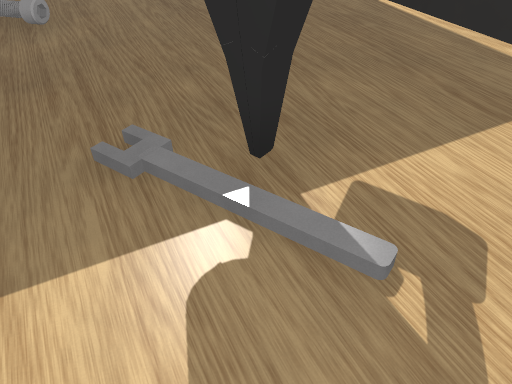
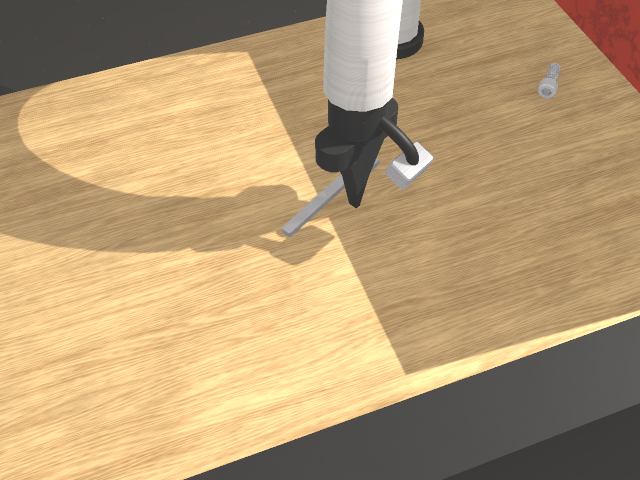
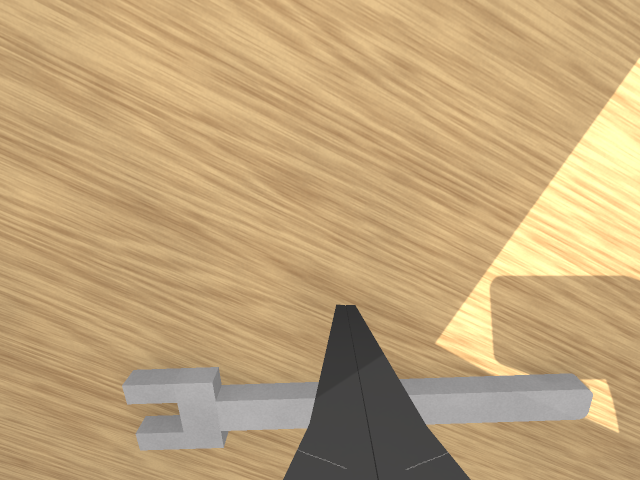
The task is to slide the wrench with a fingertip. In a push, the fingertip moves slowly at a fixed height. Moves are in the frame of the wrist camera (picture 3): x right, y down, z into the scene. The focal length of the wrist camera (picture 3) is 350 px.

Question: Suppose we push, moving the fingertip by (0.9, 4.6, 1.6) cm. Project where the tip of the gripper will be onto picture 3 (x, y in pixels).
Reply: (365, 432)

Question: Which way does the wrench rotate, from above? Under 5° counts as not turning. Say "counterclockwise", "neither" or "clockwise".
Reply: clockwise

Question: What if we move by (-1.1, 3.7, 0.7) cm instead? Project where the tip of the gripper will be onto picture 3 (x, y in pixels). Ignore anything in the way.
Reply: (312, 419)

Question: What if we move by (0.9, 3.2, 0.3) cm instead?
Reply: (371, 410)
